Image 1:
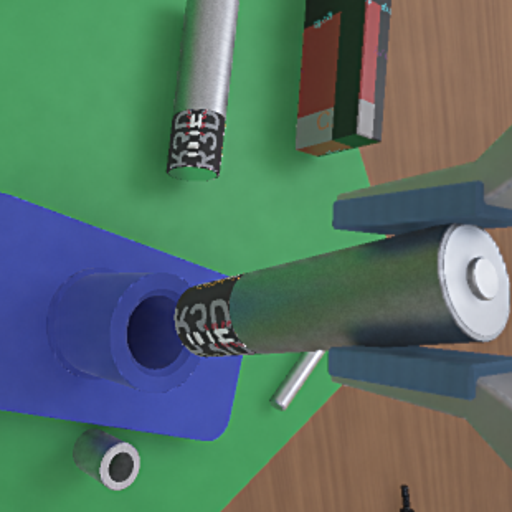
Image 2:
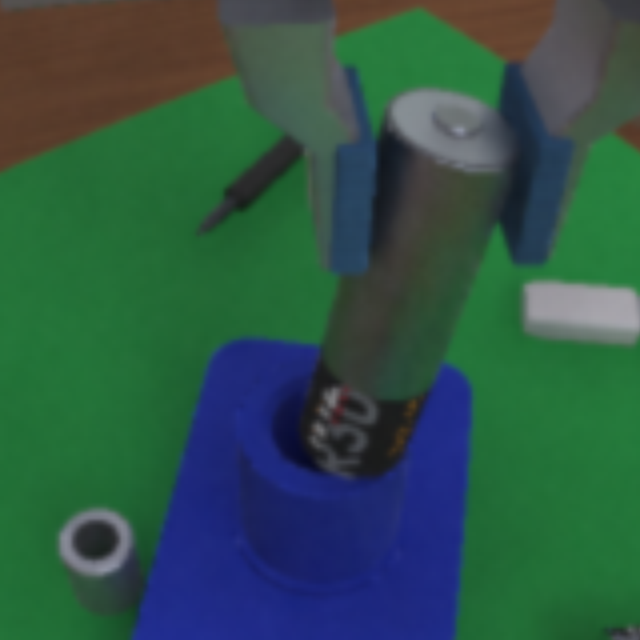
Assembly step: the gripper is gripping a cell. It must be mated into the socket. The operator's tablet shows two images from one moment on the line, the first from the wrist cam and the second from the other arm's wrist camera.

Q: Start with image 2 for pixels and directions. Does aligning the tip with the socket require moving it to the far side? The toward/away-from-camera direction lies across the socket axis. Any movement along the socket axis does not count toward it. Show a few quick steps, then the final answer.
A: Image 2: tip at (352, 435), socket at (325, 422)
Image 1: tip at (203, 320), socket at (161, 333)
Let g be the gap along the axis, d the offset away from image 2's camera, and s the offset to the right in image 2
s ≈ 5.5 mm
In image 2 it looks -2.3 mm out along the axis: 0.61 g + 0.79 d - 0.02 s = -2.3
In image 1 it looks 11.2 mm out along the axis: 0.62 g - 0.78 d + 0.02 s = 11.2
Solving: g = 7.3 mm, d = -8.4 mm
Answer: Yes
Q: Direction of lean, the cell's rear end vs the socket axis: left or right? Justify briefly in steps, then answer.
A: Tip at (352, 435)
50 mm back along its center line: (421, 231)
If it were straight, that would be at (369, 239)
The difference has a component of 52.2 px right
At about 6.47 px/mm, that's 52.2 / 6.47 = 8.1 mm
Its rear end leans asin(8.1 / 50) = 9° that way, so its tip points left
Answer: Right
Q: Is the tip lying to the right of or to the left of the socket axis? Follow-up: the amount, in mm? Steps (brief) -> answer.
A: Tip at (352, 435), socket at (325, 422)
Gap along the axis ≈ 7.3 mm
Pushed straight in, it lands at (350, 458)
Its miss has a component of 27.6 px right
Scale that way ≈ 5.06 px/mm
Offset = 27.6 / 5.06 = 5.5 mm
Answer: 5.5 mm right
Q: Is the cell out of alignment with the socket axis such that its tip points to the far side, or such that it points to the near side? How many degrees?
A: 4° to the near side
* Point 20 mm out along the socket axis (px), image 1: (209, 340)
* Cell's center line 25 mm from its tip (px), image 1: (270, 310)
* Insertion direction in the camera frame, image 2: [0.02, 0.65, 0.76]
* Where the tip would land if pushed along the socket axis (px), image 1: (186, 319)
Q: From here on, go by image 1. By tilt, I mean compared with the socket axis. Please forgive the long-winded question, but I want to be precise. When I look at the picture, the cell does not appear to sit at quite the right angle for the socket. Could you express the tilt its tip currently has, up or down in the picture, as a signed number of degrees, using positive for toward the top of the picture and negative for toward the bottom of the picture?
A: -9°
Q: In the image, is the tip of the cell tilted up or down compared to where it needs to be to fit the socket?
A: down
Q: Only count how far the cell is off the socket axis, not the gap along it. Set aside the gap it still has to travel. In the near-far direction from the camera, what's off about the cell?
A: It's too far from the camera.
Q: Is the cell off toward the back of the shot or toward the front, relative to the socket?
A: Toward the back
